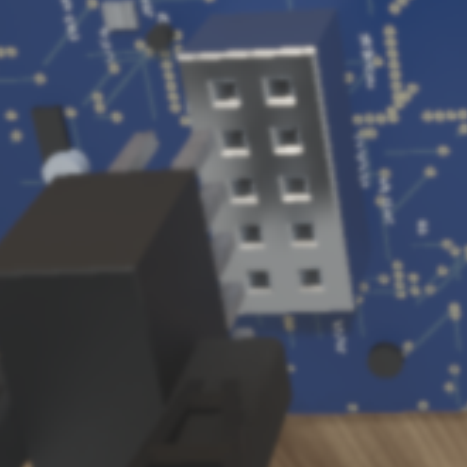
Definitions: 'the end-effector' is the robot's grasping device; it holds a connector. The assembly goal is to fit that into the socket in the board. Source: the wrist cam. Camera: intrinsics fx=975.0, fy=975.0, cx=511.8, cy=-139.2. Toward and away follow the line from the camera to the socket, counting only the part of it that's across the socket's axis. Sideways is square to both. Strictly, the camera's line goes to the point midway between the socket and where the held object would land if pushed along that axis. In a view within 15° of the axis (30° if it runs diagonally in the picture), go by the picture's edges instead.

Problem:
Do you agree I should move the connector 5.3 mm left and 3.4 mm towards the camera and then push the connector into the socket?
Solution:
Not yet. That move goes the wrong way. Shift the connector 5.3 mm right and 3.4 mm towards the camera. Then push it straight in.
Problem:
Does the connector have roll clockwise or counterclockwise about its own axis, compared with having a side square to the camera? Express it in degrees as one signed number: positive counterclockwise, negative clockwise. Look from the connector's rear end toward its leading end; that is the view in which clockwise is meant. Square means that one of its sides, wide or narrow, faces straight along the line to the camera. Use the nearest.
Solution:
34
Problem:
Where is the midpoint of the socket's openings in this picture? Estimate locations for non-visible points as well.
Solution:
(267, 189)
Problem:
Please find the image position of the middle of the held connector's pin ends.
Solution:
(197, 241)
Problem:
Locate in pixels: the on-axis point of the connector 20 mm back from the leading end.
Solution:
(136, 354)
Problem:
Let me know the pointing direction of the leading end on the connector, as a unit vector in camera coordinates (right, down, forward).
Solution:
[0.05, -0.29, 0.96]
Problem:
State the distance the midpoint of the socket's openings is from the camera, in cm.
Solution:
15.6 cm
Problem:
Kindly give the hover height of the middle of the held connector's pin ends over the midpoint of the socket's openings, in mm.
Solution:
11.6
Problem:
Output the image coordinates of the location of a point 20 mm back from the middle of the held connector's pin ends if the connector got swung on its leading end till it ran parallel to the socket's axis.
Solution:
(135, 351)
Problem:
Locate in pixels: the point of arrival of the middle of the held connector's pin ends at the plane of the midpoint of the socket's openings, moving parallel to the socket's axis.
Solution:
(226, 190)
